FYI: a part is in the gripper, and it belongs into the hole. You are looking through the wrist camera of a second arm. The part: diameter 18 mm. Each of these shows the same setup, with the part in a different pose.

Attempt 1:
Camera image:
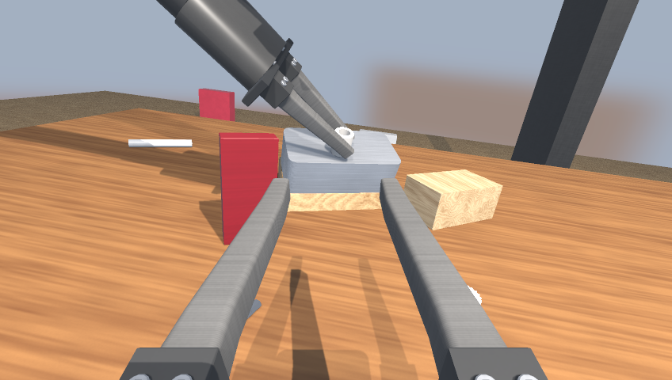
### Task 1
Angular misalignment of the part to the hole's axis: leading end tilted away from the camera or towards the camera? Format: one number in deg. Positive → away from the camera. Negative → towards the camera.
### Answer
2
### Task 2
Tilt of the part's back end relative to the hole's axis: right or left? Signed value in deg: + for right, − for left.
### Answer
0
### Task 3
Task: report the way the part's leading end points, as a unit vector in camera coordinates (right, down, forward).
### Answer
[-0.18, 0.72, 0.67]
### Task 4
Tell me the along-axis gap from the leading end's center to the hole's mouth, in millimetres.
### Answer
1 mm

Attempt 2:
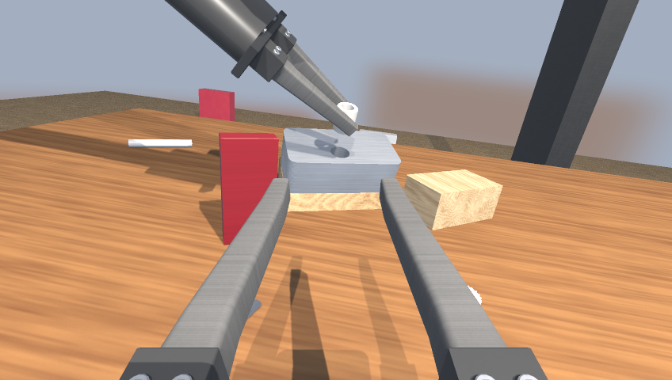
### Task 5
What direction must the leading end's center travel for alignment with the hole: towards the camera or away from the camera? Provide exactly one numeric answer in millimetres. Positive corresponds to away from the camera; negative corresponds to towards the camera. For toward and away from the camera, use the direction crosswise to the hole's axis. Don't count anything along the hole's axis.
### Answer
6
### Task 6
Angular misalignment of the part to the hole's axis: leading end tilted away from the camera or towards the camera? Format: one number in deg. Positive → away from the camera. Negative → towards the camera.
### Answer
0
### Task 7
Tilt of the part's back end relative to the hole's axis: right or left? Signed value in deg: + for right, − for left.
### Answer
0
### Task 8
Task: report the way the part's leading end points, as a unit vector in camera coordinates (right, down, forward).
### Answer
[-0.19, 0.74, 0.64]
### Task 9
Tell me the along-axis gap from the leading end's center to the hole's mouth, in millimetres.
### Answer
28 mm

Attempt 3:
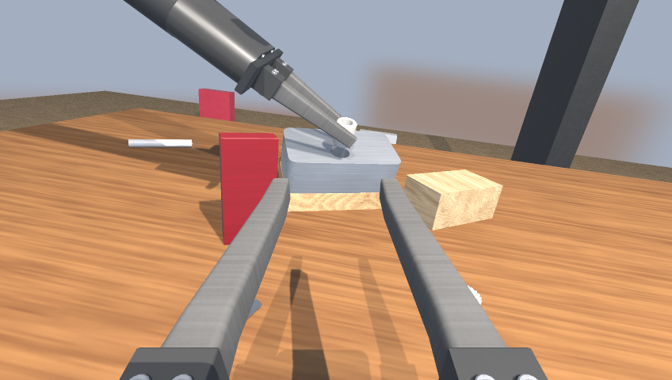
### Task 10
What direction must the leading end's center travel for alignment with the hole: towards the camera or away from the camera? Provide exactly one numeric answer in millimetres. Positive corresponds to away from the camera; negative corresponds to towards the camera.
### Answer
0
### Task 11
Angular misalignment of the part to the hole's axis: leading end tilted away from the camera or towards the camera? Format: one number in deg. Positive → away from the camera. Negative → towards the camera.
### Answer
0
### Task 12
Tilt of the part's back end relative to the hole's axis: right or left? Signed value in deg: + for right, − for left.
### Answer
0
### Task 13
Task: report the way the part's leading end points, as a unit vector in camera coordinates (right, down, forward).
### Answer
[-0.19, 0.74, 0.64]
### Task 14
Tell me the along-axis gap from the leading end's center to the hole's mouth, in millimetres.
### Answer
11 mm

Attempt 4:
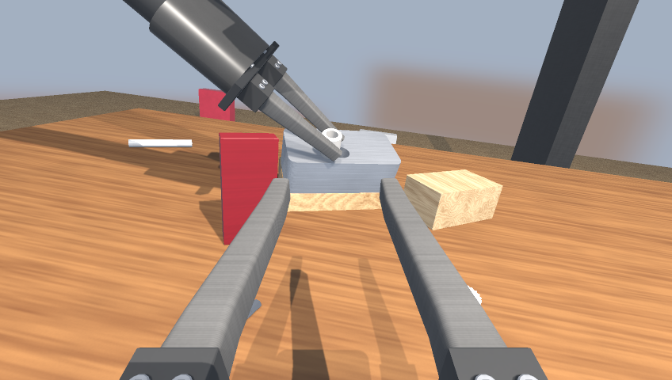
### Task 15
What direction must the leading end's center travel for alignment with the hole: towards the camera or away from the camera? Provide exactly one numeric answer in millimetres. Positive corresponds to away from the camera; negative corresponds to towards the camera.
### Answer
7
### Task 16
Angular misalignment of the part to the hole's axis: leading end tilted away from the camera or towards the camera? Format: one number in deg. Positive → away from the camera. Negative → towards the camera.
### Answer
7
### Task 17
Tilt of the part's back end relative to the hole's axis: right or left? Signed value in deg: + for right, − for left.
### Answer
-3
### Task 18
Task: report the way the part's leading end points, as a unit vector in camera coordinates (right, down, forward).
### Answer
[-0.12, 0.67, 0.74]
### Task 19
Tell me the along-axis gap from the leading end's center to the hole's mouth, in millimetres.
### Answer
1 mm

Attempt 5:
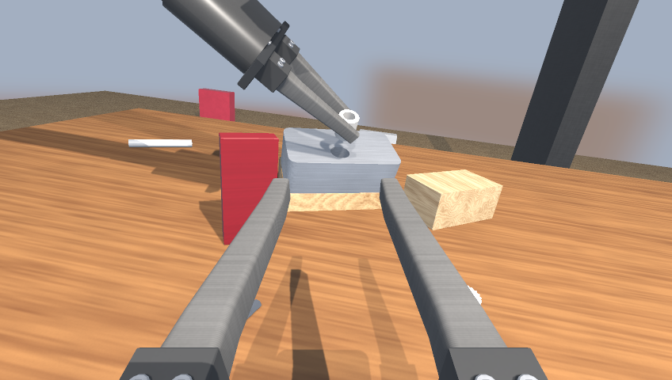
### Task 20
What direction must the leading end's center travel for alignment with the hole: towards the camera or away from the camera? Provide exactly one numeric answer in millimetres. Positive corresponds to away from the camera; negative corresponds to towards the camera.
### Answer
0
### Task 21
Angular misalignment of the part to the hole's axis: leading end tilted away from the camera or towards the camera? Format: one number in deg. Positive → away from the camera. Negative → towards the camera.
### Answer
10
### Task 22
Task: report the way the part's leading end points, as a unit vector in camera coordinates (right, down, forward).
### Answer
[-0.18, 0.61, 0.77]
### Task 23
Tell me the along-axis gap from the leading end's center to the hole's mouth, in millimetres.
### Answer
20 mm

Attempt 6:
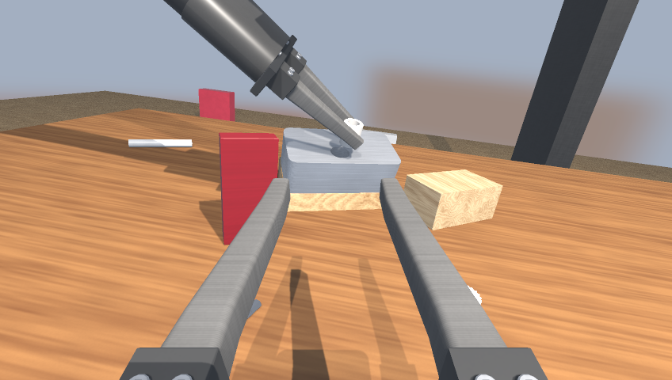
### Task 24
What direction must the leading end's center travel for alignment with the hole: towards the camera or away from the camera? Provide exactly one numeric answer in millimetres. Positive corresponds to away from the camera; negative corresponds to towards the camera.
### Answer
-3
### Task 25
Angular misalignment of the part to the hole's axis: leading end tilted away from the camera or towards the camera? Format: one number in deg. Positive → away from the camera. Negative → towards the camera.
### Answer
-3
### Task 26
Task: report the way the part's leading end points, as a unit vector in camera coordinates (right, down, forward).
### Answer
[-0.19, 0.78, 0.60]
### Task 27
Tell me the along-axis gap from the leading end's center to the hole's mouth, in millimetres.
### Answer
10 mm

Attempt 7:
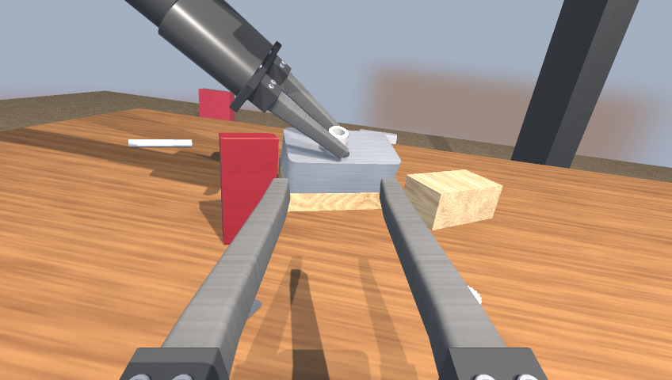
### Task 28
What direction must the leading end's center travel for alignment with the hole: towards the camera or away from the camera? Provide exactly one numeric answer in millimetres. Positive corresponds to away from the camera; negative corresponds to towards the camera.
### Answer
2
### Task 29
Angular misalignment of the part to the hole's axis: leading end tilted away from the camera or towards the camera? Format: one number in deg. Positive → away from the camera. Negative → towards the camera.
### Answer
4
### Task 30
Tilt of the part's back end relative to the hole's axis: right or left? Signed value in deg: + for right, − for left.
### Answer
1
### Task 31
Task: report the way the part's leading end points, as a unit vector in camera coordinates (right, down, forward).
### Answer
[-0.19, 0.69, 0.70]
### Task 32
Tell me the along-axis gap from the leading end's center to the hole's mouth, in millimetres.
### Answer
2 mm

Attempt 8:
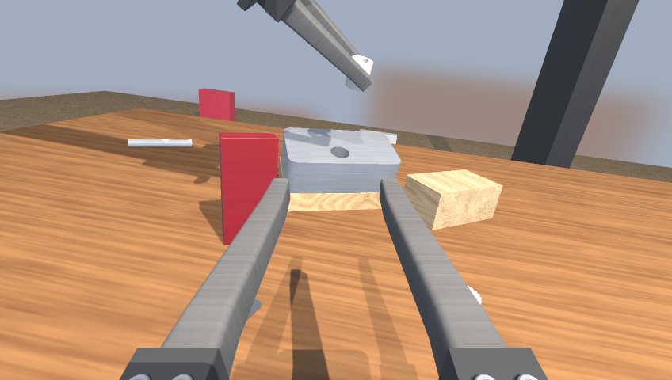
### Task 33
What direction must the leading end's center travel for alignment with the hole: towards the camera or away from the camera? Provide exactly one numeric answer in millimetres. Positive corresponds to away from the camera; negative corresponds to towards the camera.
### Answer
0
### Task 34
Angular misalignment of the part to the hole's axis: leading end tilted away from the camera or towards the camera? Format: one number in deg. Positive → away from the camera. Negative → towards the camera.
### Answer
0
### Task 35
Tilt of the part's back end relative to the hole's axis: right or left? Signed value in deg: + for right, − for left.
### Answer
0
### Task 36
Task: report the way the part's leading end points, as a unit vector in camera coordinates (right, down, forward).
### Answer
[-0.19, 0.74, 0.64]
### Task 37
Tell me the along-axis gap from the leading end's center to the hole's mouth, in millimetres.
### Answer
66 mm
